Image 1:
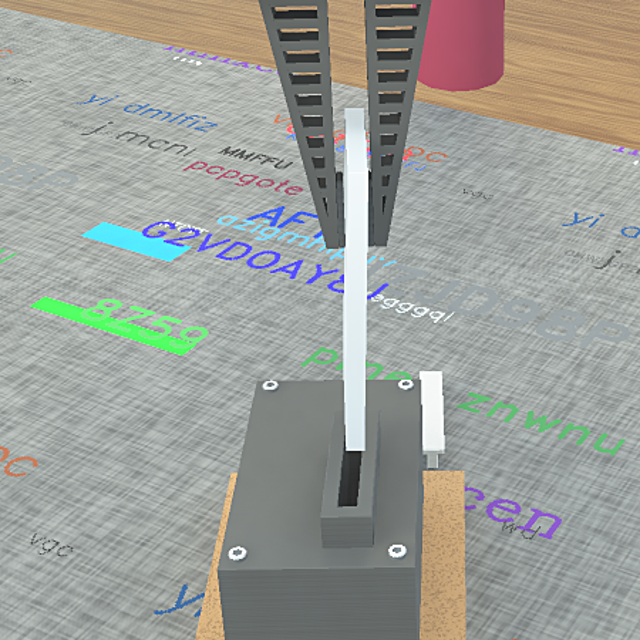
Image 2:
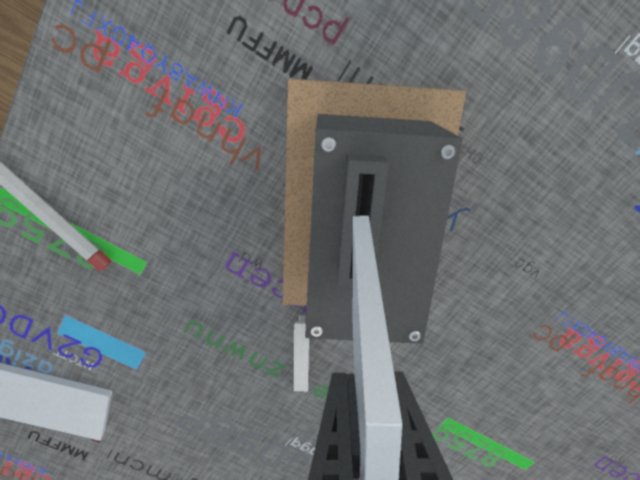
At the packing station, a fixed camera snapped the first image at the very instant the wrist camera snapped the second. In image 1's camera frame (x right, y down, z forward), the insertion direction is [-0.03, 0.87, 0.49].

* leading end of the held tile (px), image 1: (353, 408)
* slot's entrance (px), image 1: (351, 460)
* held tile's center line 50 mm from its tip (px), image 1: (354, 273)
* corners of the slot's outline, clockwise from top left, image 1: (347, 418), (365, 417), (357, 506), (337, 506)
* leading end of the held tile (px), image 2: (360, 270)
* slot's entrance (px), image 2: (361, 229)
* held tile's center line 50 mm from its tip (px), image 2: (366, 353)
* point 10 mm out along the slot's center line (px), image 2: (363, 239)
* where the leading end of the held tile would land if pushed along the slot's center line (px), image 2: (357, 258)
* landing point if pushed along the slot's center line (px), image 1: (354, 435)

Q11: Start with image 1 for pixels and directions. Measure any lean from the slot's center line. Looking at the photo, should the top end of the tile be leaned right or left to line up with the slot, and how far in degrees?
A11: Left, 3°

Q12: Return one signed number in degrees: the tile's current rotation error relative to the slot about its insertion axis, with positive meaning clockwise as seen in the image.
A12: -5

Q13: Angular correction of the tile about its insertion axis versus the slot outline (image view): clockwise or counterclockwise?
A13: clockwise

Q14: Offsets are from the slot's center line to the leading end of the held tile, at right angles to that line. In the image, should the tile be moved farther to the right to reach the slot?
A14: No

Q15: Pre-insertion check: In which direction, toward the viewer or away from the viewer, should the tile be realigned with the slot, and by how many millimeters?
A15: Toward the viewer, 13 mm

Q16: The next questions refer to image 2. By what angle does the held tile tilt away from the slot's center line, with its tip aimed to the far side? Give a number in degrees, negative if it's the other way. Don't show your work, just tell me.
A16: 1

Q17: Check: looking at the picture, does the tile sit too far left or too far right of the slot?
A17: Too far left

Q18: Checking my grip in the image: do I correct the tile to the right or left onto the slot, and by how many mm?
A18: Right, 4 mm
